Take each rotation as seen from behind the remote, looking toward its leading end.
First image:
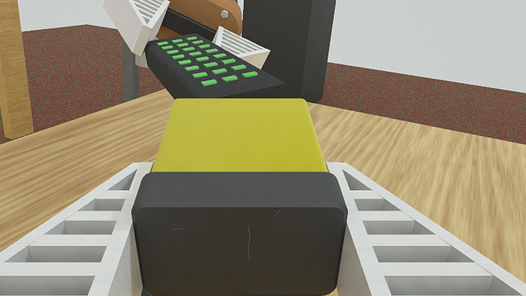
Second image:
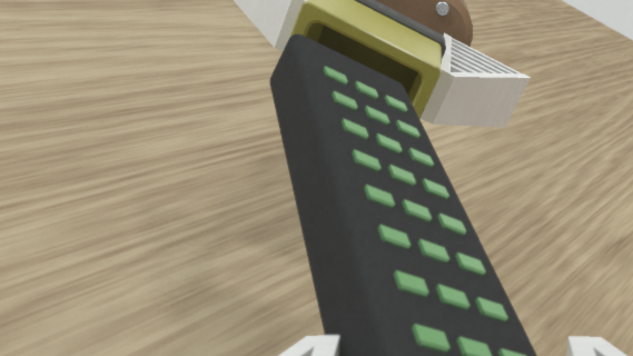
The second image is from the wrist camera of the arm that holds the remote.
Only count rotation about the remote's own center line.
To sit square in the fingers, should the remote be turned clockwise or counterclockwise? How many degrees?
32.9 deg counterclockwise

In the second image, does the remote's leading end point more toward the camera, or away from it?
away

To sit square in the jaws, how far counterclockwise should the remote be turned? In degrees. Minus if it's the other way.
32.9
